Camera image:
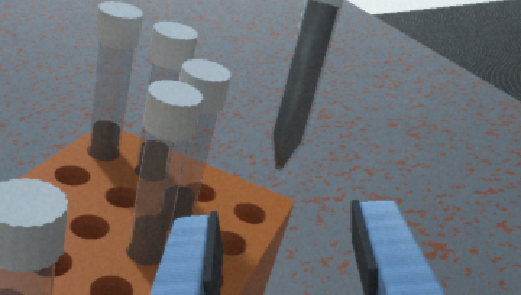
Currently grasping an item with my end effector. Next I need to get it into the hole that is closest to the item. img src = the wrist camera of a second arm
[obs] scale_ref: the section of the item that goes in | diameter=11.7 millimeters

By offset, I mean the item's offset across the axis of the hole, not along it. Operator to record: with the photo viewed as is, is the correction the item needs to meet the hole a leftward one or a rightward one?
Leftward
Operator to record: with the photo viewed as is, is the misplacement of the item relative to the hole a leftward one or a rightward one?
Rightward
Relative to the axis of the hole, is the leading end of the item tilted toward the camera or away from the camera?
toward
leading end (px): x=278, y=168
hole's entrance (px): x=250, y=213
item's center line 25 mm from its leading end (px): x=297, y=97
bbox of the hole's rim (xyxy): [233, 202, 266, 224]
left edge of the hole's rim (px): x=233, y=208
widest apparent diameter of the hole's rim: 34 px
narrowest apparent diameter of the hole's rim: 20 px
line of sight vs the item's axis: 77°
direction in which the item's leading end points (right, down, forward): [-0.25, 0.94, 0.25]
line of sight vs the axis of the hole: 55°
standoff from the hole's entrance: 22.5 mm
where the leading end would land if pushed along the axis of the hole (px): x=262, y=219
